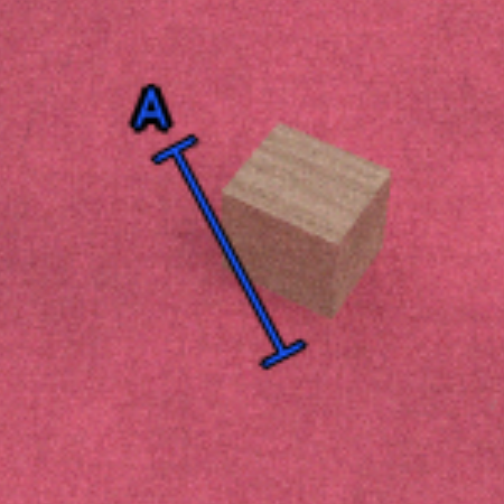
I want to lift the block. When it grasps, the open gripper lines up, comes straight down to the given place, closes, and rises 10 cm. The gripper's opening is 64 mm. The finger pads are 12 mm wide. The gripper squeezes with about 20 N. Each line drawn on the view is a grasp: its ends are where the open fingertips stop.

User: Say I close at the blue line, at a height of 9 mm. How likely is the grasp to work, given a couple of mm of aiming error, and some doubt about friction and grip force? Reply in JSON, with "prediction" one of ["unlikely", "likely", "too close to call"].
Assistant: {"prediction": "unlikely"}
